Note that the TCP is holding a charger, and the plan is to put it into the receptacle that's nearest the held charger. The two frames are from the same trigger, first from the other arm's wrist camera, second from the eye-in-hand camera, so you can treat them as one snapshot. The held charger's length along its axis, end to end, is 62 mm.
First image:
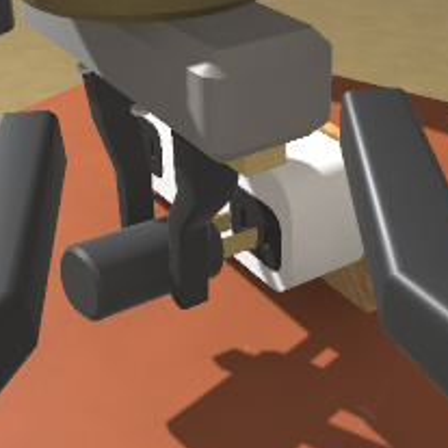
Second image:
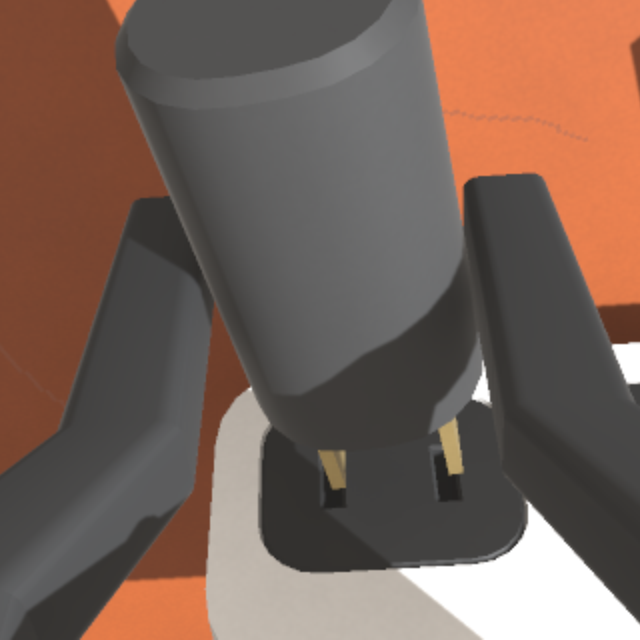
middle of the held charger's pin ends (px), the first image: (243, 228)
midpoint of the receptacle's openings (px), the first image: (254, 227)
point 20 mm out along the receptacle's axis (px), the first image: (201, 246)
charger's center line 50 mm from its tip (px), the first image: (113, 272)
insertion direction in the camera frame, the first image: [0.87, -0.23, 0.44]
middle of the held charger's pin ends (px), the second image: (395, 457)
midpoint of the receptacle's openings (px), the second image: (388, 475)
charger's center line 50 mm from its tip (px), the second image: (295, 117)
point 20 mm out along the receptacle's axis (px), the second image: (380, 349)
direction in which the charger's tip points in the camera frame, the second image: [0.22, 0.72, 0.66]
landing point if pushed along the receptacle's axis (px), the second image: (397, 479)
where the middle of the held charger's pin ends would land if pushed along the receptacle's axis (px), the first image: (252, 225)
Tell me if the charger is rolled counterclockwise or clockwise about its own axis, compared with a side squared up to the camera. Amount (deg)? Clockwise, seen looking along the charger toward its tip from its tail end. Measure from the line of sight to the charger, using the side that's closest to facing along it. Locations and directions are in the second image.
clockwise, 10°
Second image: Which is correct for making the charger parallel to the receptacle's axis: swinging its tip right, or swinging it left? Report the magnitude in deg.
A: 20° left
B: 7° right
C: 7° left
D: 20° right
C
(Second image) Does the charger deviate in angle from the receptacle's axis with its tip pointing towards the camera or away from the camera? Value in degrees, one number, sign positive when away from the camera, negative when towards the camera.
7
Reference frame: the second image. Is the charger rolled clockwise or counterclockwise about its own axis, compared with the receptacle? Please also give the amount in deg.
clockwise, 1°
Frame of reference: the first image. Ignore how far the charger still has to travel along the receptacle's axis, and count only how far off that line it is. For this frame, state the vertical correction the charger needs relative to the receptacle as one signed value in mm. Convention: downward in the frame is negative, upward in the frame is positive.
-0.9 mm
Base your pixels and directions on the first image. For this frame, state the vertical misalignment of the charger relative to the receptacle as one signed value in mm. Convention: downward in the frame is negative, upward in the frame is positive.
+0.9 mm
